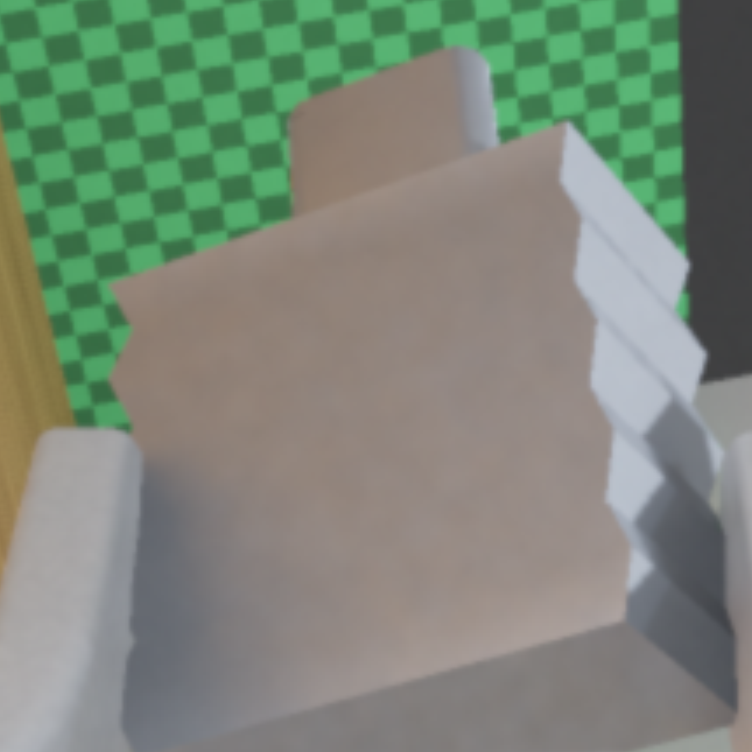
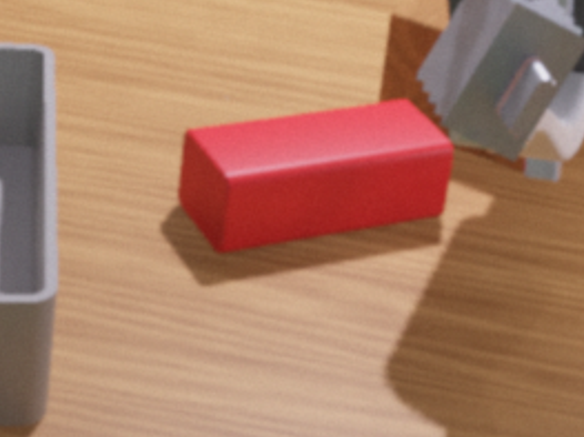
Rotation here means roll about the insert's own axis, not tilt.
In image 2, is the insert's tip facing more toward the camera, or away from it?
toward

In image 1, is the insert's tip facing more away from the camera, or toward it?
away

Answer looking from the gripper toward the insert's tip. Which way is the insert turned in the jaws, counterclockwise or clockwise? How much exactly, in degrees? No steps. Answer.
counterclockwise, 27°
